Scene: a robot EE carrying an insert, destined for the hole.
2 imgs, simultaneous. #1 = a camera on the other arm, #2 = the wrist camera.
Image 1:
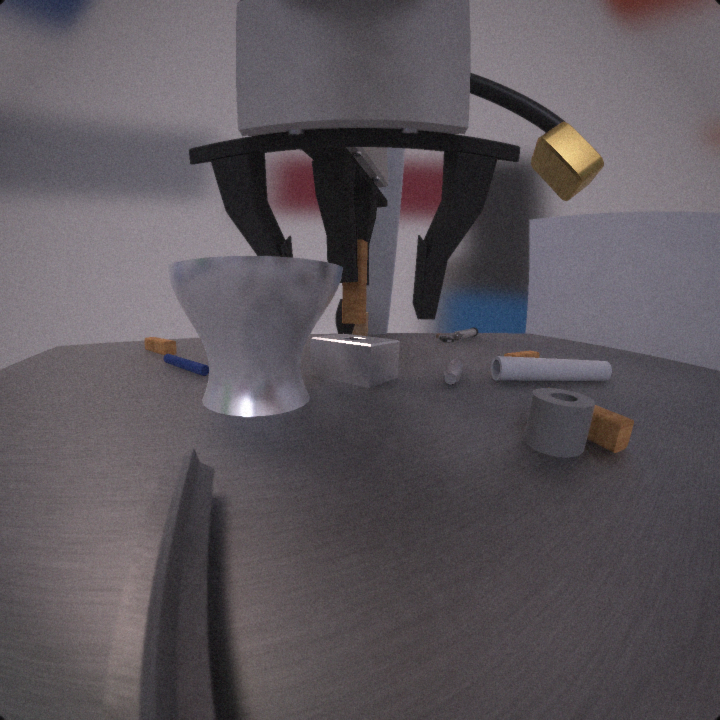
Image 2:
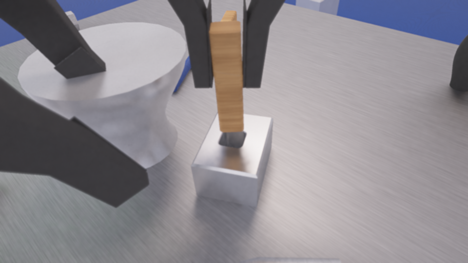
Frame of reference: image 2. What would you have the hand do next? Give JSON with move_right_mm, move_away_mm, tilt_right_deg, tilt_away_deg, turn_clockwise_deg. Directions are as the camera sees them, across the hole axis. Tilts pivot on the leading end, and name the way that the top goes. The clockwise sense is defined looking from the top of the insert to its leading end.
{"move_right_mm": -0.1, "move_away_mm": -0.1, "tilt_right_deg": 1, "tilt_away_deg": -1, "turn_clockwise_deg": 15}
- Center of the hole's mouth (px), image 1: (353, 338)
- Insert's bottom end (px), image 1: (354, 322)
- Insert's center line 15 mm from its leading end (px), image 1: (354, 295)
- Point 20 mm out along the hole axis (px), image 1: (354, 302)
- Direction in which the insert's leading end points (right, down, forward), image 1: [-0.02, 0.98, 0.19]
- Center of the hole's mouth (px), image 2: (232, 137)
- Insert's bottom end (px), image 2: (231, 124)
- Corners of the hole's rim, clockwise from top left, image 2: (224, 128), (247, 131), (241, 148), (217, 144)
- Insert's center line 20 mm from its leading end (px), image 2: (229, 86)
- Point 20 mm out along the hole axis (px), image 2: (230, 104)
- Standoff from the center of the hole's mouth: 8.6 mm
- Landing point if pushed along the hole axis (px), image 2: (232, 137)
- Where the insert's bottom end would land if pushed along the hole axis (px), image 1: (353, 338)
